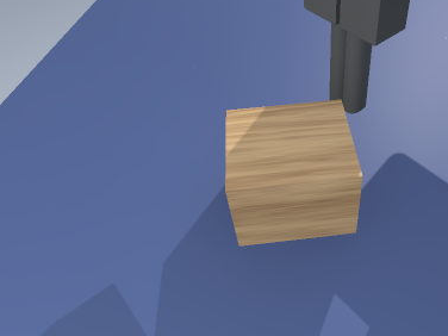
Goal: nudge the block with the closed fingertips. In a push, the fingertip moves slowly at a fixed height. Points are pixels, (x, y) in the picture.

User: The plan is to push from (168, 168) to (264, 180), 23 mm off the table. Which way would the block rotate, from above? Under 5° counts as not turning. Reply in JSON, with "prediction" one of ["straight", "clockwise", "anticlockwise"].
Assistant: {"prediction": "anticlockwise"}
